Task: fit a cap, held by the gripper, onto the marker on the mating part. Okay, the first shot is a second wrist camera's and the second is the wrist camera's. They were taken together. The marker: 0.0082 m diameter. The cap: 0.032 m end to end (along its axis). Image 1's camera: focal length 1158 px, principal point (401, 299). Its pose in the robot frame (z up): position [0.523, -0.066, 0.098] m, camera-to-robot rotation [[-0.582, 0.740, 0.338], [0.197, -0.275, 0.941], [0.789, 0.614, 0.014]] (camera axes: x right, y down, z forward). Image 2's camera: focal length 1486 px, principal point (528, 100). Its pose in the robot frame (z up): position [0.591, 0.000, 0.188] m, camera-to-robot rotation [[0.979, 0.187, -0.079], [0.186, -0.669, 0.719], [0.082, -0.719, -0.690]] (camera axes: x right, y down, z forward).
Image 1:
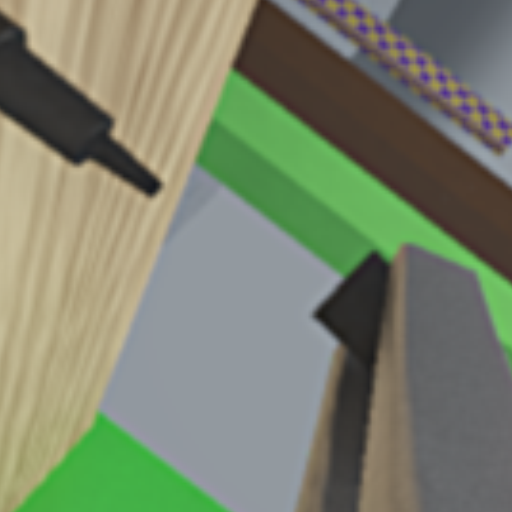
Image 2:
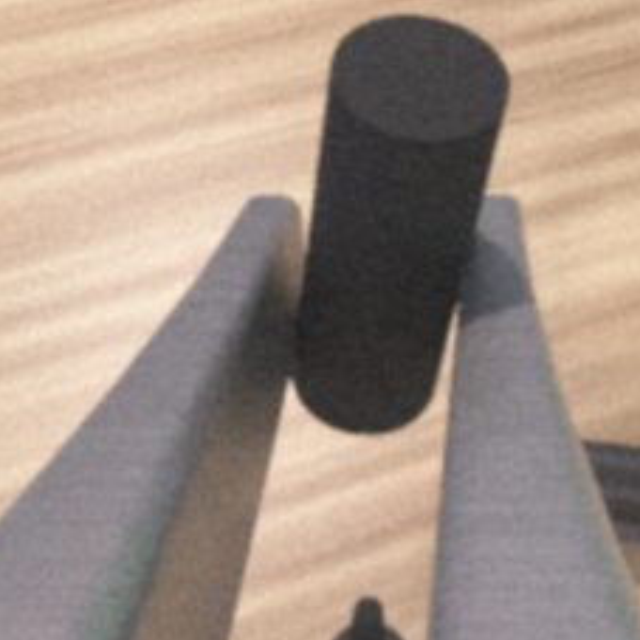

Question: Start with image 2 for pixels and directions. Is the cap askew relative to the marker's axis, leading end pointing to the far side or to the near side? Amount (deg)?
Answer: Far side, 0.5°
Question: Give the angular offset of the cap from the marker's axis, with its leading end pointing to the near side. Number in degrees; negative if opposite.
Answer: -0.5
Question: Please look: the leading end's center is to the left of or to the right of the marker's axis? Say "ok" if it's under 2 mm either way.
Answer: ok
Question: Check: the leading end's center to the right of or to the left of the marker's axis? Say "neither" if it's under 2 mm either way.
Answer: neither
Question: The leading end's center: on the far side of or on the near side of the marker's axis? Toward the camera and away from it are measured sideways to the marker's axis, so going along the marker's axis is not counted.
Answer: Far side
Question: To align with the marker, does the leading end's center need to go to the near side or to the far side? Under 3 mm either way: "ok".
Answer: Near side
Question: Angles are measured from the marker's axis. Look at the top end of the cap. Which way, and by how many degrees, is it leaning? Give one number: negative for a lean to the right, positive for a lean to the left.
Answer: -6.0°
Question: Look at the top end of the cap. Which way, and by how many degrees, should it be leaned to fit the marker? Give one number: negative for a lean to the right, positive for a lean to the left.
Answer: +6.0°
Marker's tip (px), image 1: (158, 191)
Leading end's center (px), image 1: (341, 281)
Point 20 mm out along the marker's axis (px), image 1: (294, 296)
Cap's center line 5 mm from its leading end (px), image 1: (371, 309)
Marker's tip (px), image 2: (368, 609)
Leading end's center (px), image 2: (364, 375)
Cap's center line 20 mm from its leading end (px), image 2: (396, 203)
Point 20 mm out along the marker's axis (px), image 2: (370, 480)
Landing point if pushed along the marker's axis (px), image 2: (362, 530)
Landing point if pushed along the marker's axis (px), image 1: (191, 165)
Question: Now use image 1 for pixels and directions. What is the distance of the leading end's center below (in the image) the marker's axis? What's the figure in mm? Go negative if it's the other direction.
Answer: -4.8
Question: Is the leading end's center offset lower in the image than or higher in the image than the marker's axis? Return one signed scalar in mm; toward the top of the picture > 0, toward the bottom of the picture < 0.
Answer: 4.8
